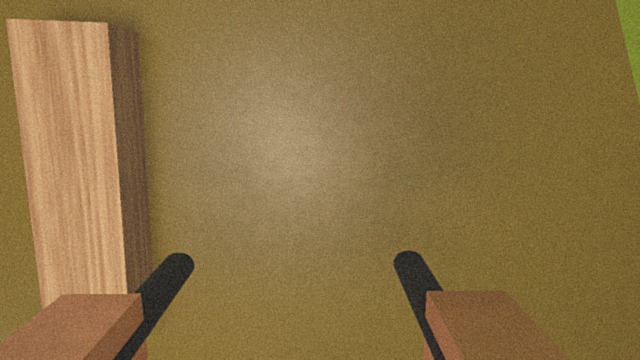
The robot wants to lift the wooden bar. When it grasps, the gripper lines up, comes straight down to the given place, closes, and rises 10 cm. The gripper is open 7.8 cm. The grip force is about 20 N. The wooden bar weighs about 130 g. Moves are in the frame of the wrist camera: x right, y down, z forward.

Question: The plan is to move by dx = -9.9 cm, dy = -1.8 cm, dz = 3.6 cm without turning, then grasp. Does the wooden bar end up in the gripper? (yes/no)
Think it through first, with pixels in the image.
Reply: Open fingertips: [15, 210] and [175, 208]
Their height above the table: 2.4 cm
Way in: clear.
The fingers overlap it by 0.7 cm from their tips.
Width at the pads: 4.2 cm
Once gripped, the pads press on it head-on.
Weight: about 130 g
Center of mass: [93, 197], 0.4 cm horizontally from the middle of where it's gripped
The pads can hold that.
Answer: yes
